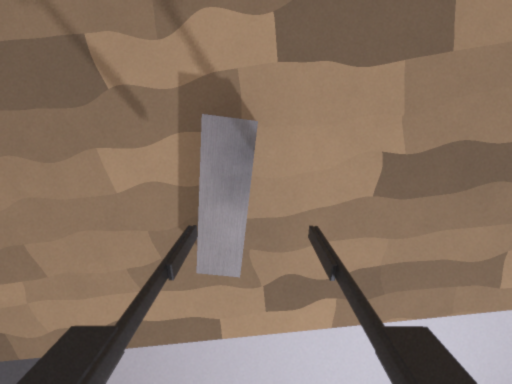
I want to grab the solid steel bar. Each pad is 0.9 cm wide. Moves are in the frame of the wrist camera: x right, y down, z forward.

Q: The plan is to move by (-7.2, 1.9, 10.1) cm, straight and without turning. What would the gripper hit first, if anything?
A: The solid steel bar
